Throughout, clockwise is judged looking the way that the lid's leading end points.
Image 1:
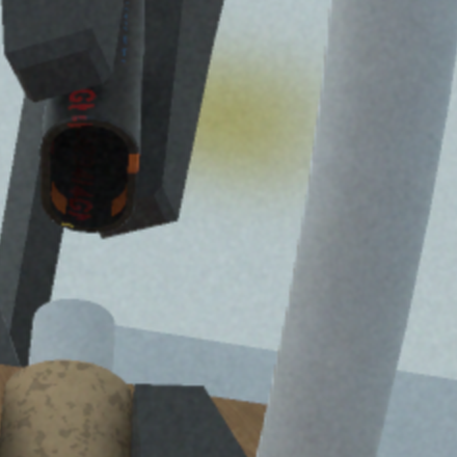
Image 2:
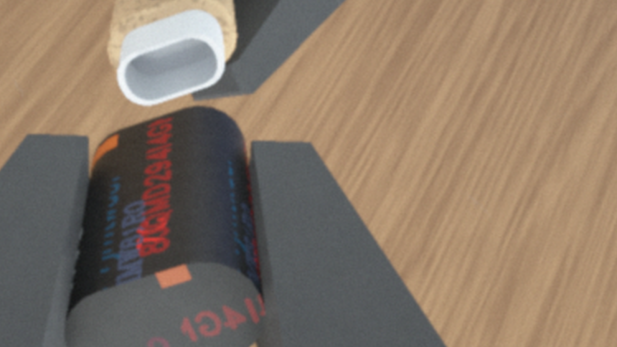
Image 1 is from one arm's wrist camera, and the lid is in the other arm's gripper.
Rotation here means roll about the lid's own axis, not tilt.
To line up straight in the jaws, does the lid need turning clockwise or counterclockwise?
Clockwise
